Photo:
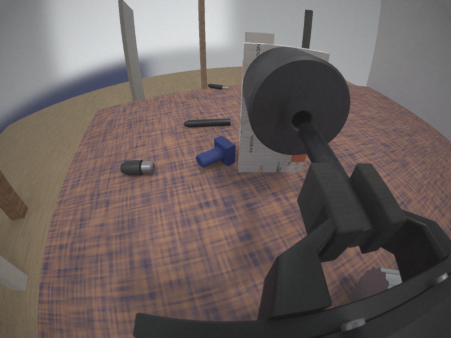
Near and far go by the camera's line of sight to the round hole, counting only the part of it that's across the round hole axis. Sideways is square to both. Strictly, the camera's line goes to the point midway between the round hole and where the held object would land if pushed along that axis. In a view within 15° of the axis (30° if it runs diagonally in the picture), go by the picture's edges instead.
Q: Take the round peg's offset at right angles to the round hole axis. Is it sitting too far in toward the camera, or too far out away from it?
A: Too far in toward the camera
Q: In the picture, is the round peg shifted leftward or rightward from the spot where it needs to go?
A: It's shifted leftward.
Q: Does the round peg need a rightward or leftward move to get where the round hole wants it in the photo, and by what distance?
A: Rightward, 1.2 mm
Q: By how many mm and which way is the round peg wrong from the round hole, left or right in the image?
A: 1.2 mm left
